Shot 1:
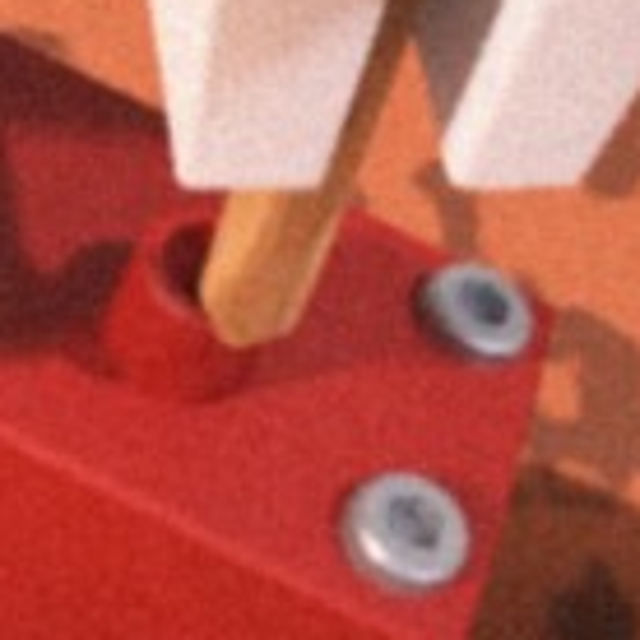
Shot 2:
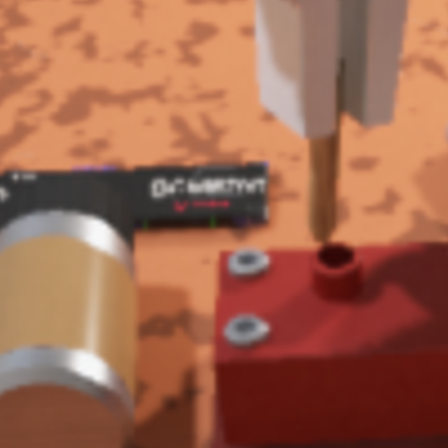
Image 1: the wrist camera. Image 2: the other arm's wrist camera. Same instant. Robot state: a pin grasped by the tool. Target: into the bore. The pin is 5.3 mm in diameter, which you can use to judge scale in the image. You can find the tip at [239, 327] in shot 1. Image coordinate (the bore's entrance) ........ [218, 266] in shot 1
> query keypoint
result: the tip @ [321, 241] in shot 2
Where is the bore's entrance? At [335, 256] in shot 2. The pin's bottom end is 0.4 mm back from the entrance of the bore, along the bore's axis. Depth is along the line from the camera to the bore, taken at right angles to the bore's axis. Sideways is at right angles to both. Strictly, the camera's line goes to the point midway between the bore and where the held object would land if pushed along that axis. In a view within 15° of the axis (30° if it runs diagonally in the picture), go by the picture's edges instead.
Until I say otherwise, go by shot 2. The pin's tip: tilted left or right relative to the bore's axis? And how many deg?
6° left

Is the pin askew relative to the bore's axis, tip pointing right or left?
left

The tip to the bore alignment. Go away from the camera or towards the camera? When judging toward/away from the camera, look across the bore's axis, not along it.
towards

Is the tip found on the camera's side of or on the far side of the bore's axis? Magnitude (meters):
0.0038 m to the far side

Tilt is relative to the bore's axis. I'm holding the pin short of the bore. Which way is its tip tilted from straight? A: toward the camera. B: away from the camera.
A

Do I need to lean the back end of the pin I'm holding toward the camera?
Yes.
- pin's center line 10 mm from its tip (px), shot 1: [281, 215]
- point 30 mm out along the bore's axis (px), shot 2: [324, 109]
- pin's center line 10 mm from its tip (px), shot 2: [323, 188]
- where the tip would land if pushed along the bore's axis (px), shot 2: [321, 243]
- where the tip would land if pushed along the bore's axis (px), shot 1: [237, 332]
